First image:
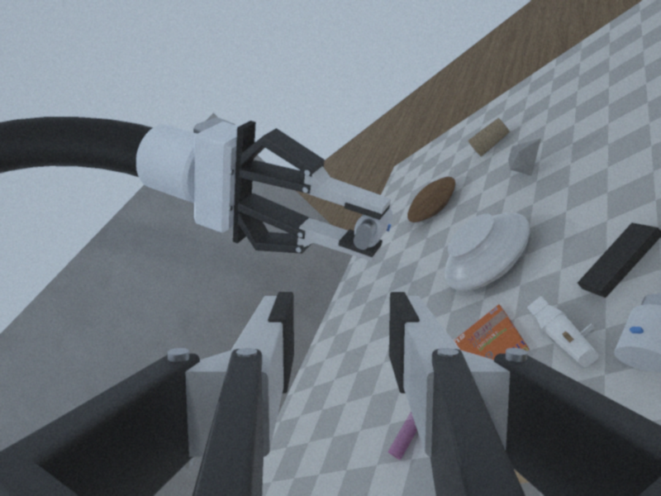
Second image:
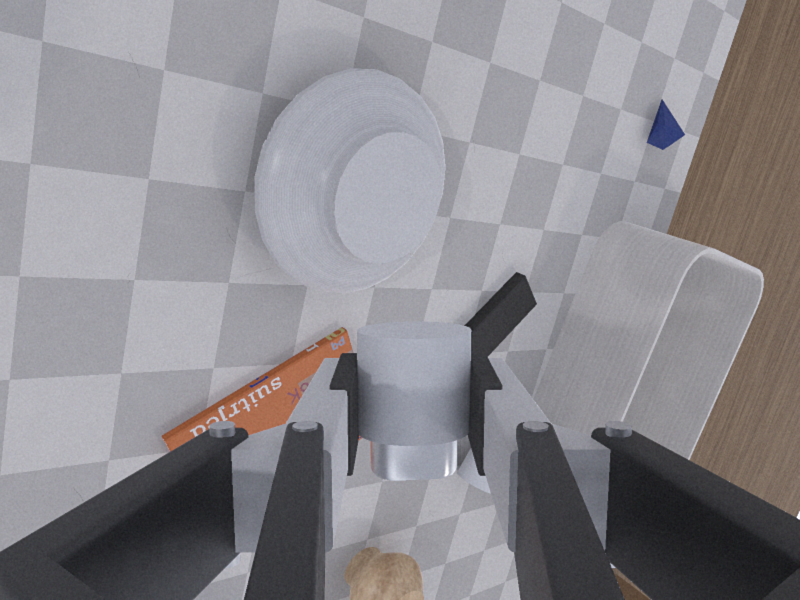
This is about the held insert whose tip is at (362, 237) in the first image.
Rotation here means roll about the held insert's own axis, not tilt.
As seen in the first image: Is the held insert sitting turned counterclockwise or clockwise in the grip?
clockwise
